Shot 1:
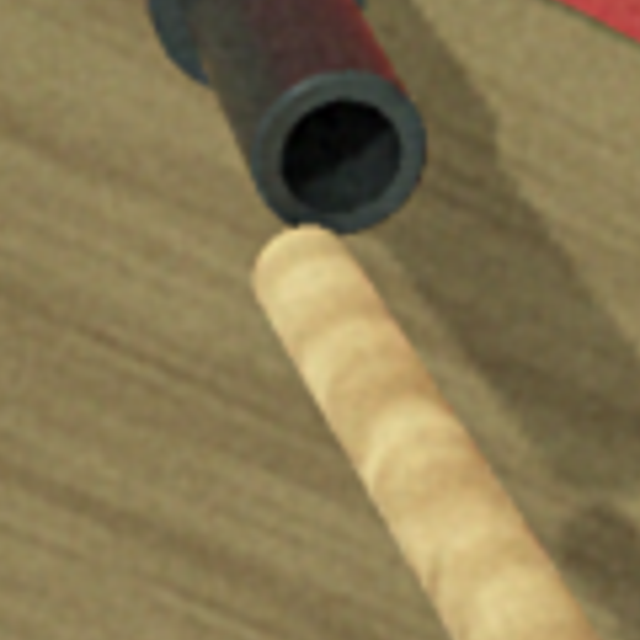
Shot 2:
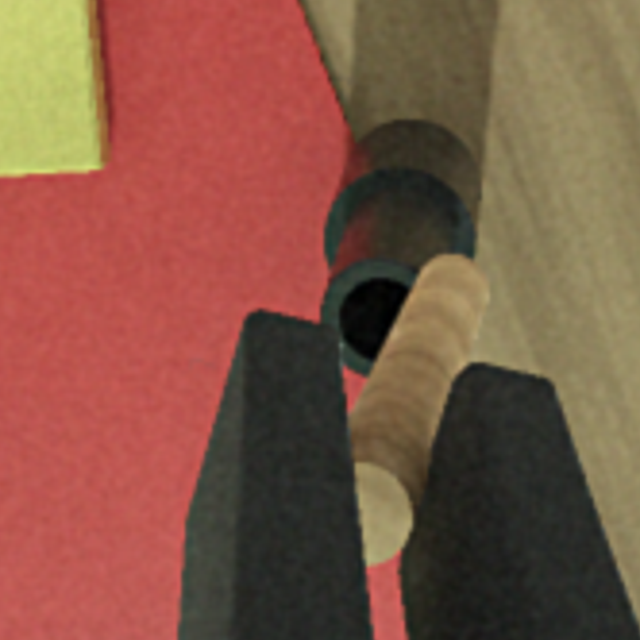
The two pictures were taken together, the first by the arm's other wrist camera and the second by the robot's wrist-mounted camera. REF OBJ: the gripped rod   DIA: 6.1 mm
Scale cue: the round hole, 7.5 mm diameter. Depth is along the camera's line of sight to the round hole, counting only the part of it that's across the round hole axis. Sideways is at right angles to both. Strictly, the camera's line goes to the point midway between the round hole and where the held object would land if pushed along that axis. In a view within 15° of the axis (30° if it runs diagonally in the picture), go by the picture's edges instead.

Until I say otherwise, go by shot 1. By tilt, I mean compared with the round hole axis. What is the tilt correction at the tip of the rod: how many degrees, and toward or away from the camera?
2° away from the camera
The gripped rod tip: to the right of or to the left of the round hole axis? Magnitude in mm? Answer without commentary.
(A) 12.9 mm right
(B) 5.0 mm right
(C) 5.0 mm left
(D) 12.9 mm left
C
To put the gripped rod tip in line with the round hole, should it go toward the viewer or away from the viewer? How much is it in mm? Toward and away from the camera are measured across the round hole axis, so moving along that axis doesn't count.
4.9 mm toward
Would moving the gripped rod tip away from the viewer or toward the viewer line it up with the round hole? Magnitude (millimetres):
4.9 mm toward
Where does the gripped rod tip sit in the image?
(302, 273)
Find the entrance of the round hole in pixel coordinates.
(341, 156)
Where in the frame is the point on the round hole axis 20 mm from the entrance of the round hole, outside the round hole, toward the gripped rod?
(414, 302)
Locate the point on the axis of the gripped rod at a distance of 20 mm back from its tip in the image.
(399, 432)
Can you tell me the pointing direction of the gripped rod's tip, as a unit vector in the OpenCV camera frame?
[-0.28, -0.33, 0.90]
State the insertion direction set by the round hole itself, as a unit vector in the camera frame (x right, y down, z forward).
[-0.21, -0.33, 0.92]
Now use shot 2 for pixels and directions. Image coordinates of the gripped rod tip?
(452, 290)
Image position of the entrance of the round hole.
(381, 320)
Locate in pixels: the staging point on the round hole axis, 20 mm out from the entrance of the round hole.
(366, 390)
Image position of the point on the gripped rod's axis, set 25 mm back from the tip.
(424, 359)
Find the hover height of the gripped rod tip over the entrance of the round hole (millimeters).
2.1
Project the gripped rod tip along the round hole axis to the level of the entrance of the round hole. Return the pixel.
(453, 283)
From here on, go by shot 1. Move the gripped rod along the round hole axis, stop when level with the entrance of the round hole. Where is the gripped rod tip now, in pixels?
(296, 258)
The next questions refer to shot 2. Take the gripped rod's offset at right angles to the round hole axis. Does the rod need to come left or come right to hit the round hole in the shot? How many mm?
Left, 5.5 mm
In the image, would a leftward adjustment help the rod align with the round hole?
Yes
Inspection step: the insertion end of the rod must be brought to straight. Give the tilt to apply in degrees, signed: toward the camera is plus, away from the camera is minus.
3°
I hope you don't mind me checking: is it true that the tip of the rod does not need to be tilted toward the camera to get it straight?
No
